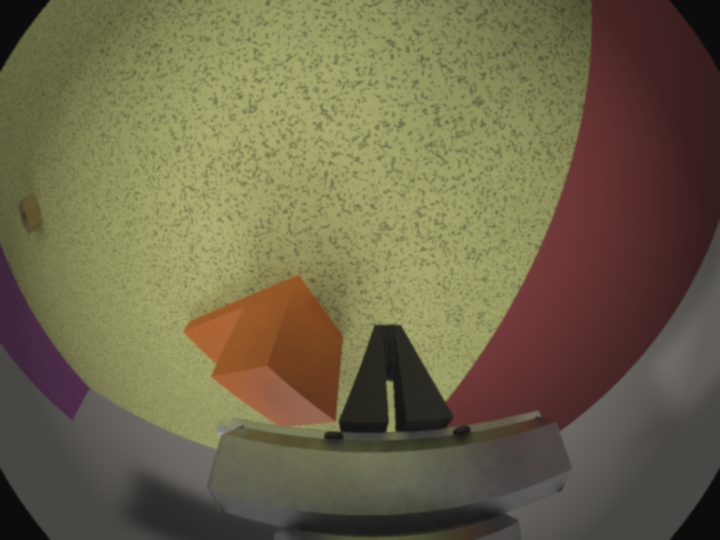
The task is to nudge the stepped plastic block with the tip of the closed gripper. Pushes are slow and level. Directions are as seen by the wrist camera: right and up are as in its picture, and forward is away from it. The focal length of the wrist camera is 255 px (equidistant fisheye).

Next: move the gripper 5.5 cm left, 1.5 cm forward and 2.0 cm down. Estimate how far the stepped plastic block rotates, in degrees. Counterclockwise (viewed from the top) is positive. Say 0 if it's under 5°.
7
